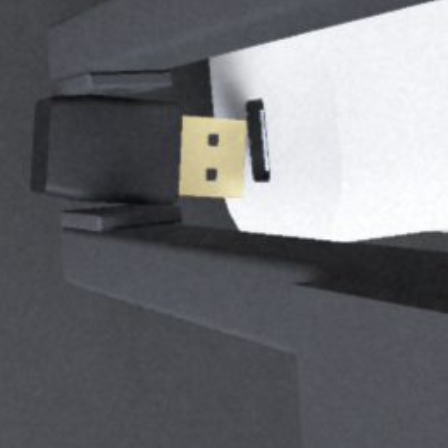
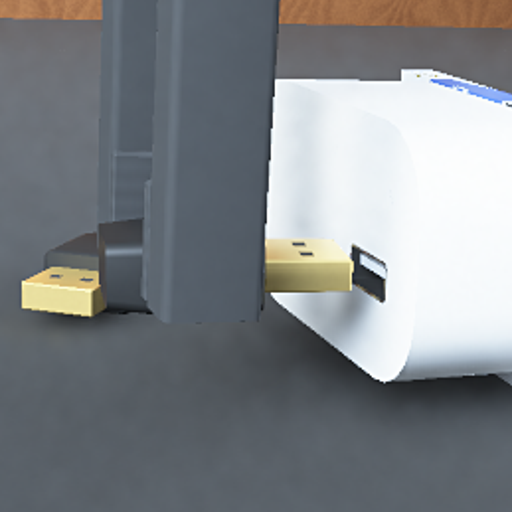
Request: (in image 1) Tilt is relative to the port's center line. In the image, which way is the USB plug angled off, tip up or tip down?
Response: Tip down
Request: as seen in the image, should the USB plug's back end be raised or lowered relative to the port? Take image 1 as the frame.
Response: it should be lowered.
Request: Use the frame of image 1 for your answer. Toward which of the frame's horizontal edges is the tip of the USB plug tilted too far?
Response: Toward the bottom edge
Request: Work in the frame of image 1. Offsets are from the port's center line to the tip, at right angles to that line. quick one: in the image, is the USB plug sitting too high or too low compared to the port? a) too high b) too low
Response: b
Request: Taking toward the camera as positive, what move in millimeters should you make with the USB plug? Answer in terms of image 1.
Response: -2.1 mm
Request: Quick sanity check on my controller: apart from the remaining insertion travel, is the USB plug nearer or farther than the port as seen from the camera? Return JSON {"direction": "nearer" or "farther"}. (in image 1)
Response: {"direction": "nearer"}
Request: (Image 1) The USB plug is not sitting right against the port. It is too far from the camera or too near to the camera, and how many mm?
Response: Too near to the camera, by 2.1 mm.
